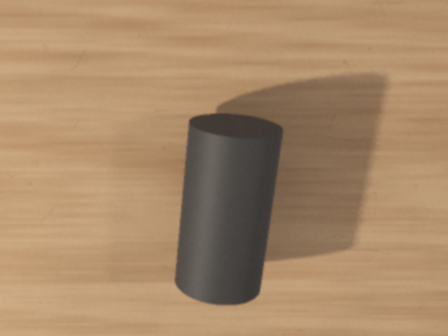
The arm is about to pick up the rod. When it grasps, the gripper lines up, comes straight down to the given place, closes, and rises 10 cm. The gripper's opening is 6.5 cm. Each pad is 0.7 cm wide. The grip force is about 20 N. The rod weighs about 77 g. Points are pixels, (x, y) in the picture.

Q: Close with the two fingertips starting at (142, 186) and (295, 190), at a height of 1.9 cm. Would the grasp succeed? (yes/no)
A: yes
